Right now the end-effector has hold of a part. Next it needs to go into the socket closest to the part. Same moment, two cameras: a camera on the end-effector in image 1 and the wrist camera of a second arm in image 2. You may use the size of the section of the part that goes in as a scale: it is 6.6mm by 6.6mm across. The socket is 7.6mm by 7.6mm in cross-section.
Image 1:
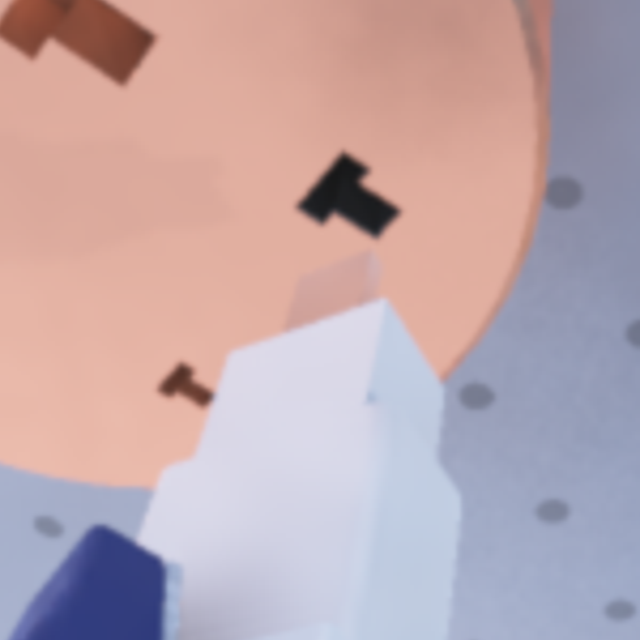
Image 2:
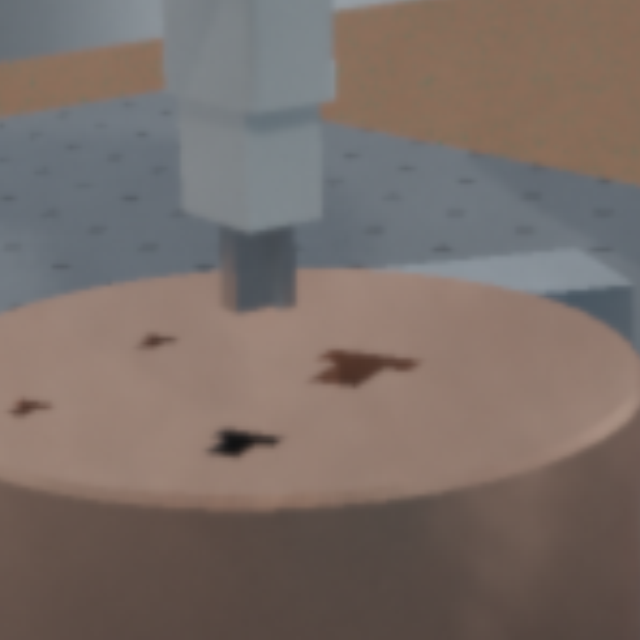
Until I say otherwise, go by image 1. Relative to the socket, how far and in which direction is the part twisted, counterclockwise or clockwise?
It's twisted 27° clockwise.
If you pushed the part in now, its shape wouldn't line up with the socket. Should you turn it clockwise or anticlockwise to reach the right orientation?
Turn it anticlockwise.
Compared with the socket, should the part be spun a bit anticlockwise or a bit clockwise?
anticlockwise
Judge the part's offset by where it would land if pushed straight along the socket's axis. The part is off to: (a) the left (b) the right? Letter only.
b
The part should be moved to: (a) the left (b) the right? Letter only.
a
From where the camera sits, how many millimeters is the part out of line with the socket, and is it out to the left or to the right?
1.9 mm, to the right
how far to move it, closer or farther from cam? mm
farther, 2.8 mm
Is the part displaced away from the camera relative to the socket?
No
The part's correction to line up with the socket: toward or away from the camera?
Away
